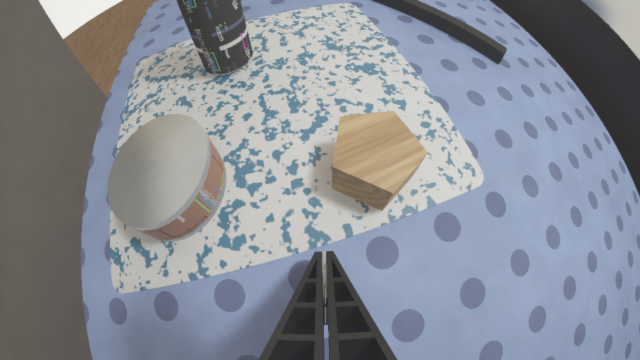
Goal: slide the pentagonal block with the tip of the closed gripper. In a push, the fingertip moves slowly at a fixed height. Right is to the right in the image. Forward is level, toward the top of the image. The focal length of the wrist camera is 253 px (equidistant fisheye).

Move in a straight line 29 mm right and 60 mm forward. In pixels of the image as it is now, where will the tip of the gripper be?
[369, 166]

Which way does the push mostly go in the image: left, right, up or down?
up

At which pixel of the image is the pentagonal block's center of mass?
[374, 158]

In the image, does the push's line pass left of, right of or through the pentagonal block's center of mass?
Through it

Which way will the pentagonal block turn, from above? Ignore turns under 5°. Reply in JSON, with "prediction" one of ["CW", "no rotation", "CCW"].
{"prediction": "no rotation"}
